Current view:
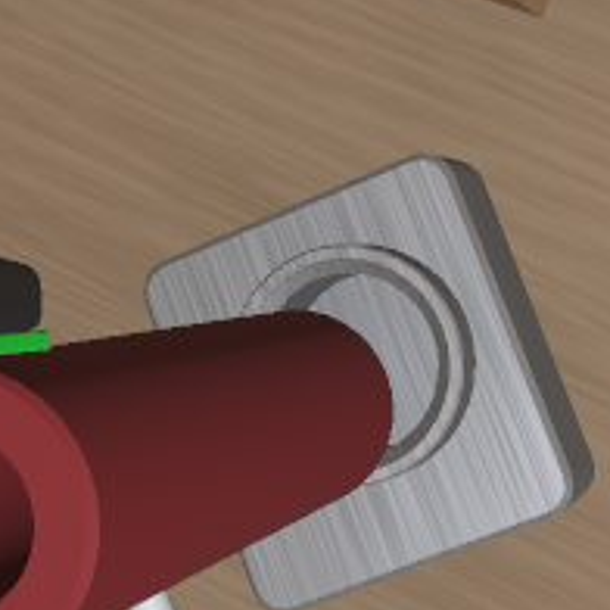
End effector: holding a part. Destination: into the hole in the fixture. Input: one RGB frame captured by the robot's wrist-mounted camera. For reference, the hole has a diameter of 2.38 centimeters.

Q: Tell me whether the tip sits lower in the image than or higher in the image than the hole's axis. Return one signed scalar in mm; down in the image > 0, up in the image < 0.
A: 3.9
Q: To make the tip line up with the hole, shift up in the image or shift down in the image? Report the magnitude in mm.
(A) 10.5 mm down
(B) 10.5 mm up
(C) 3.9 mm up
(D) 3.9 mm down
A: C
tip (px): (297, 408)
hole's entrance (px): (344, 365)
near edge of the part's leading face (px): (390, 387)
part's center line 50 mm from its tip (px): (138, 460)
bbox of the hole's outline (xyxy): [256, 273, 434, 458]
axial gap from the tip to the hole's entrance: 20.3 mm
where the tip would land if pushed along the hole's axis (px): (344, 396)
